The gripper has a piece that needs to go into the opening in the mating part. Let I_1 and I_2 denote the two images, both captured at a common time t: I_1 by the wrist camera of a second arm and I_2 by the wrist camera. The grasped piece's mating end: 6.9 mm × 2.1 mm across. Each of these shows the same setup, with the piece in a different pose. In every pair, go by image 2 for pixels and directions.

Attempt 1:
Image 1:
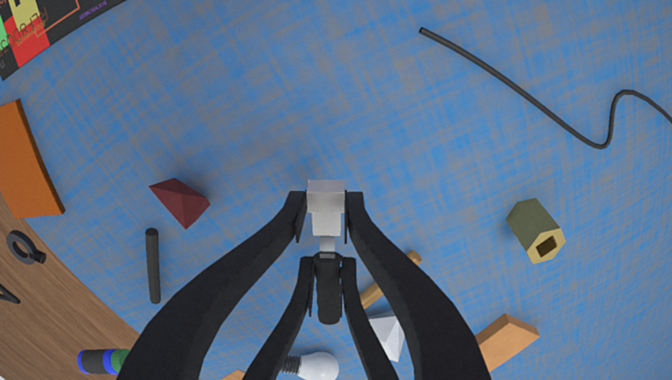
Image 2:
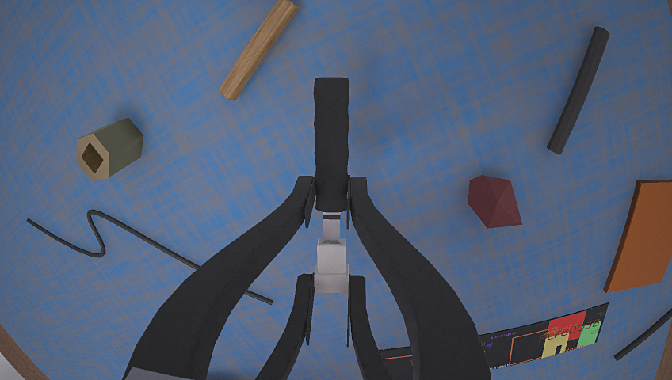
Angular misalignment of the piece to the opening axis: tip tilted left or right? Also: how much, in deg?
0°

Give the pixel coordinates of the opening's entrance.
(331, 241)

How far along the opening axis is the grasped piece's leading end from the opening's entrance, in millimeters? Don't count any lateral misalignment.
2.7 mm

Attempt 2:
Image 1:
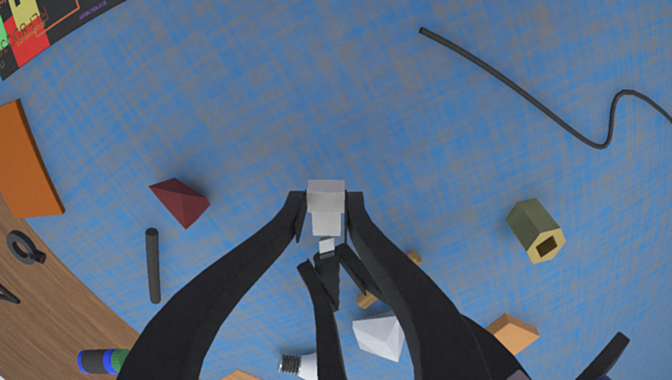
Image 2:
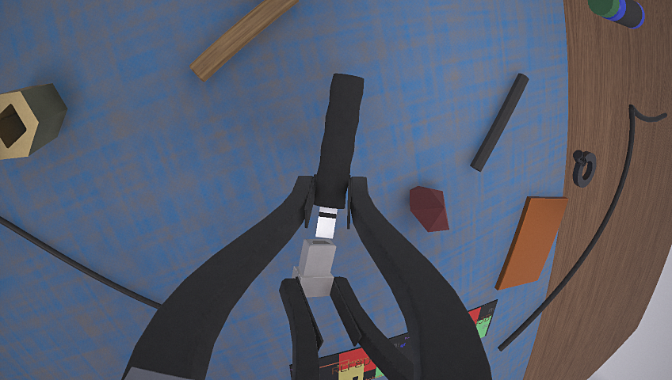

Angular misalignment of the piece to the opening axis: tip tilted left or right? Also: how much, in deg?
4° right

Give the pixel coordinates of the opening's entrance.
(320, 242)

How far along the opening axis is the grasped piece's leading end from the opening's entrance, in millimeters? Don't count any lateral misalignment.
2.9 mm

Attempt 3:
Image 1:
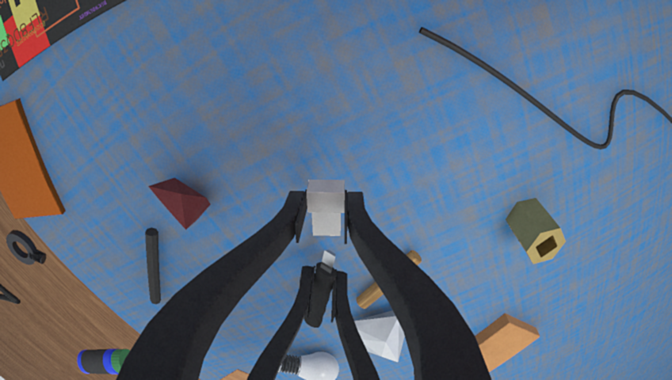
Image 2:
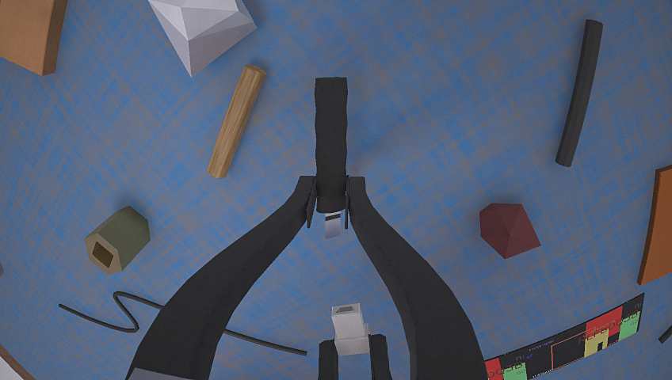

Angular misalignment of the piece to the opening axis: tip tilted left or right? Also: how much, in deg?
11° left

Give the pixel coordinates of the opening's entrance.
(345, 309)

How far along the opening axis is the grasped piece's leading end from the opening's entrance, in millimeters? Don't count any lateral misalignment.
27.7 mm

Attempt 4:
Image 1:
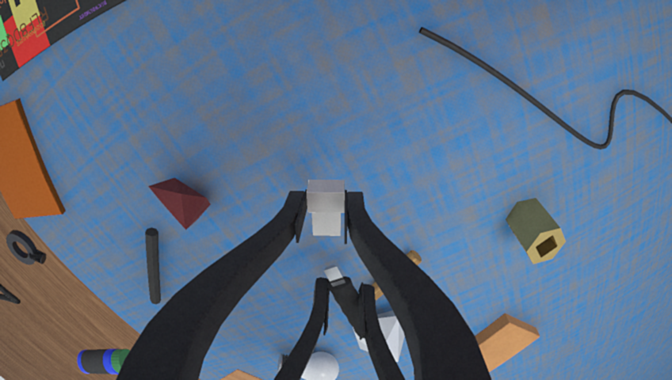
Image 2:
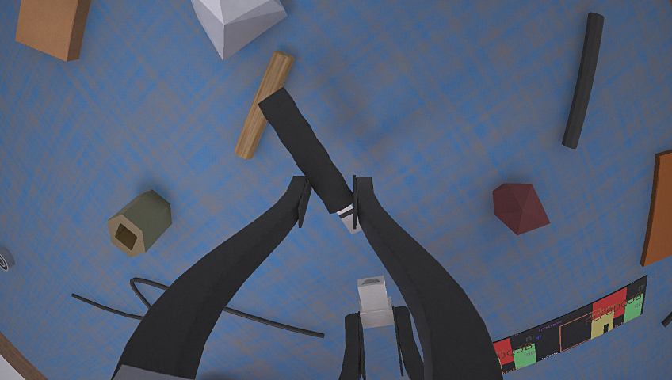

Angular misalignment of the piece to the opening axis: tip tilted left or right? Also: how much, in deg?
20° right

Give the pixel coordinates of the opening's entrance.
(371, 281)

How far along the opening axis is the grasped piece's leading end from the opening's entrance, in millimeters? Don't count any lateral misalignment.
25.1 mm

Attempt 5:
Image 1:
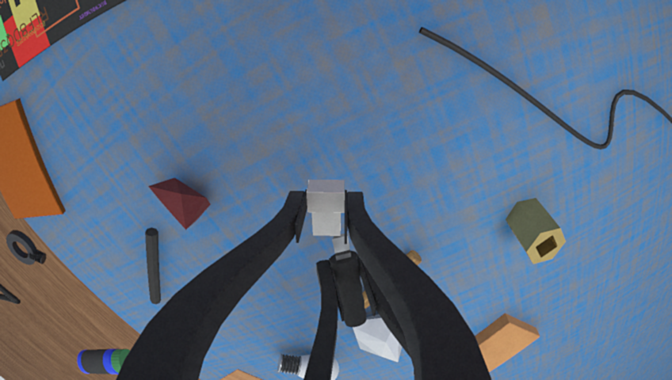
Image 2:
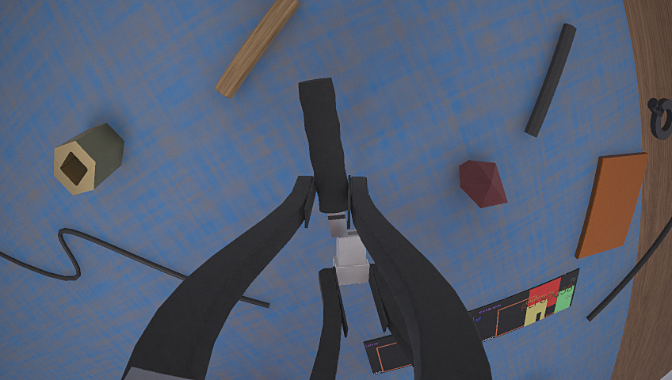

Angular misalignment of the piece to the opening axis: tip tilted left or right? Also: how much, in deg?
8° right

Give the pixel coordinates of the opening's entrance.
(351, 233)

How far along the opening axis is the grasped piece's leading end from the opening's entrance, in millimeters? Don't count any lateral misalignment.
0.7 mm
